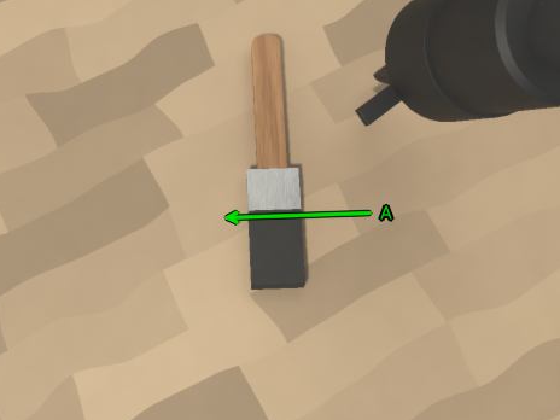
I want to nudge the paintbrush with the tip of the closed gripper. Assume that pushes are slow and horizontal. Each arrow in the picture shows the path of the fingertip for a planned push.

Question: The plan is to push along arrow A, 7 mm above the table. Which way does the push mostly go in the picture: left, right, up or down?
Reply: left

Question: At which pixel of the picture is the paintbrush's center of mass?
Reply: (271, 170)

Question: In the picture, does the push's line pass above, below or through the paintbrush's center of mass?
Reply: Below it

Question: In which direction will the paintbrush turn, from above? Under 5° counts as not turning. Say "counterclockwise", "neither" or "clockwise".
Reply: clockwise
